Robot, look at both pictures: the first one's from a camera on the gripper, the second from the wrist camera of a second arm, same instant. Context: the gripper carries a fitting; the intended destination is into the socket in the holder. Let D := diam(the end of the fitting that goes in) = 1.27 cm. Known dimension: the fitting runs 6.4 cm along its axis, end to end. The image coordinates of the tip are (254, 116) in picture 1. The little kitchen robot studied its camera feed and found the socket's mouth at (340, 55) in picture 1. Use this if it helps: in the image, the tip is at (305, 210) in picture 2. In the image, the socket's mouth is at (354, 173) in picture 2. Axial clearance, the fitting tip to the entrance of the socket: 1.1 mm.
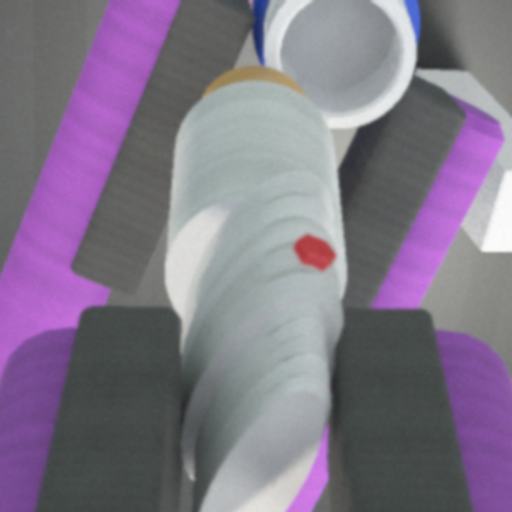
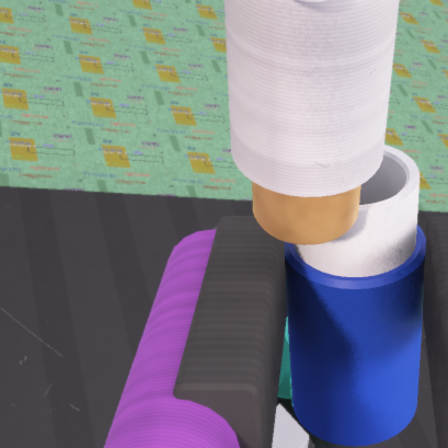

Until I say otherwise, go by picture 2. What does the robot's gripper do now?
Swing the fitting's back end 3° left and 7° away from the camera, pivoting on its tip. Shift the fitting 6.2 mm right and 9.8 mm away from the camera. Then slide it straight in.

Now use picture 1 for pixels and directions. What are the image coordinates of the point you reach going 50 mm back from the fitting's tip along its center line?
(256, 378)

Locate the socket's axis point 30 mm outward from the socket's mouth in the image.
(355, 148)

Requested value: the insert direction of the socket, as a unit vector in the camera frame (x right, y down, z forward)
[0.00, -0.53, 0.85]

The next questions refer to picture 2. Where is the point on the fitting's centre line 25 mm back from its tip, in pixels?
(311, 22)

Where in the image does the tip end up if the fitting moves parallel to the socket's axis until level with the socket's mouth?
(306, 218)

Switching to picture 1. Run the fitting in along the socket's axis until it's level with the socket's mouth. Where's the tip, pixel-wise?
(254, 113)
